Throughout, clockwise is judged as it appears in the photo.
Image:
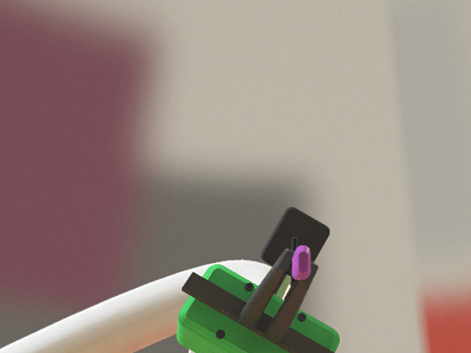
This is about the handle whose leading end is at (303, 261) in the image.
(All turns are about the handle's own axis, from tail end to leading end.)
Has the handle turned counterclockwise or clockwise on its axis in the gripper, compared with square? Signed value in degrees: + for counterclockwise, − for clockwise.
30

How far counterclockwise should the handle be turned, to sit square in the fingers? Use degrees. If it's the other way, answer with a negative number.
-30
